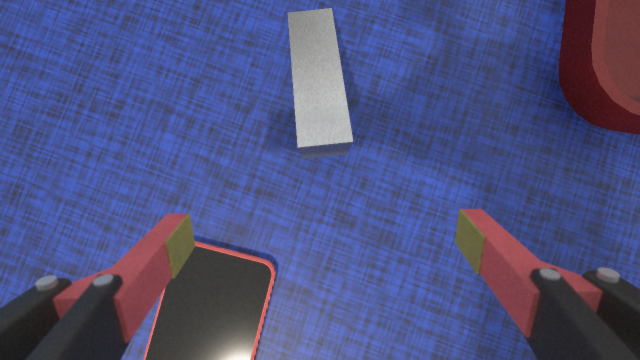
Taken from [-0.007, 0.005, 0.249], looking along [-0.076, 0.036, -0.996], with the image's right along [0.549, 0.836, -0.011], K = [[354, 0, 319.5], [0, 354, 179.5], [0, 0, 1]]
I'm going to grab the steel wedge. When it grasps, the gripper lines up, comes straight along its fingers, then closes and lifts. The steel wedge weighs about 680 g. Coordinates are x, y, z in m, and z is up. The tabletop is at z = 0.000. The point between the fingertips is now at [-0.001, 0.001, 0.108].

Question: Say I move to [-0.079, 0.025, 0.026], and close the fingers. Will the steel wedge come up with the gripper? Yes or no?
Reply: Yes

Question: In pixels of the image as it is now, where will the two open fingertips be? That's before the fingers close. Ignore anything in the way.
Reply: [207, 100] and [368, 97]

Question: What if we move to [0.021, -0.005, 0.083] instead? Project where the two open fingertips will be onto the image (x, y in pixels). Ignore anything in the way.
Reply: [226, 273] and [452, 270]

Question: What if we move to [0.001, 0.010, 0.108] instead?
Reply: [214, 222] and [477, 218]
